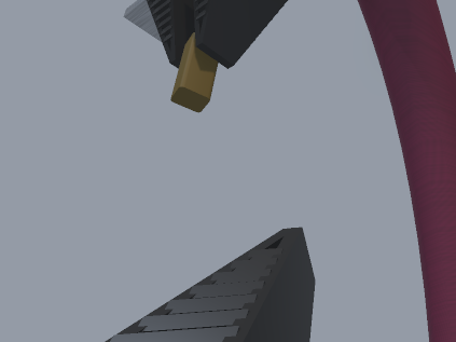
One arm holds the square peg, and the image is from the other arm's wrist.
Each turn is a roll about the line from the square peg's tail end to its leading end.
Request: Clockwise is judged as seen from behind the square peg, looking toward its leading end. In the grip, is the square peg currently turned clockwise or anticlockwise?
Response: Clockwise

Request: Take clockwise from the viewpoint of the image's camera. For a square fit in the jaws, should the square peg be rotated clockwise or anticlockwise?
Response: Clockwise

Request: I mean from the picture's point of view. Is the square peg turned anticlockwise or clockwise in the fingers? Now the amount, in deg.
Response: Anticlockwise, 14°
